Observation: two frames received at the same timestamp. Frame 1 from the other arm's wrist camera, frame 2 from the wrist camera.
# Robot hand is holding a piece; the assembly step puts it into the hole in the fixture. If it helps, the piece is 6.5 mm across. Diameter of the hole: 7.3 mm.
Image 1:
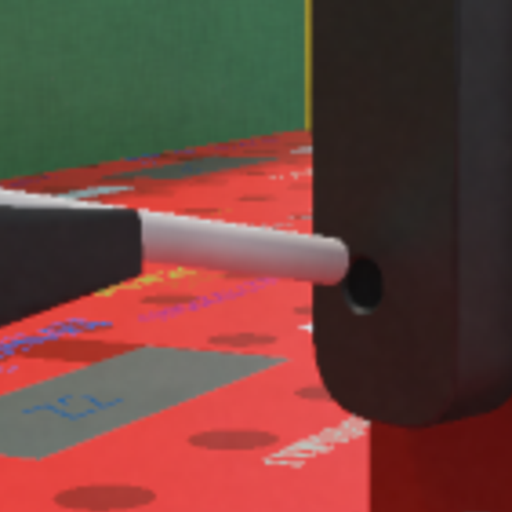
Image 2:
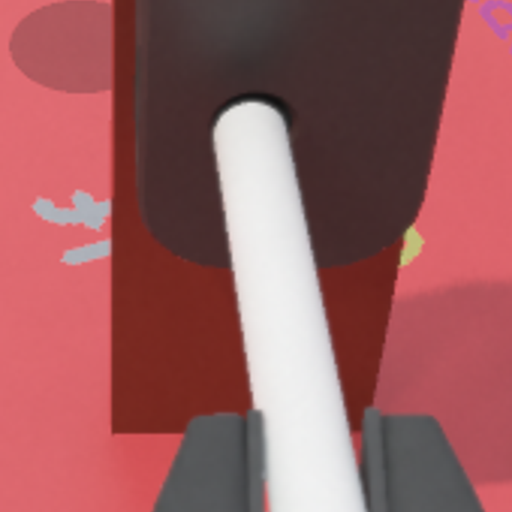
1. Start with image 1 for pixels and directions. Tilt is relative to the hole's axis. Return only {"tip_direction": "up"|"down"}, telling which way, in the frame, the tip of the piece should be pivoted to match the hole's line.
{"tip_direction": "up"}
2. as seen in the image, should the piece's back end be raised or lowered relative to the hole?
it should be lowered.
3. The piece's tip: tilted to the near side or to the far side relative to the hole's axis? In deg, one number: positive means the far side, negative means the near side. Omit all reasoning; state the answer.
+3
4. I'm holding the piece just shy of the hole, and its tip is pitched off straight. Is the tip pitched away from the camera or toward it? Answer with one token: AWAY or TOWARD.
AWAY
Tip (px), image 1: (331, 261)
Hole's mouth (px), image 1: (362, 284)
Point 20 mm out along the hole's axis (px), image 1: (258, 301)
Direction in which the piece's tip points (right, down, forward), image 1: [0.73, 0.07, 0.68]
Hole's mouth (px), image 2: (253, 127)
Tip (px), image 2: (250, 134)
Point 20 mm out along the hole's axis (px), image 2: (268, 283)
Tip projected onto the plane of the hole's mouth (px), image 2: (246, 96)
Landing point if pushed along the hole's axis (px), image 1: (357, 258)
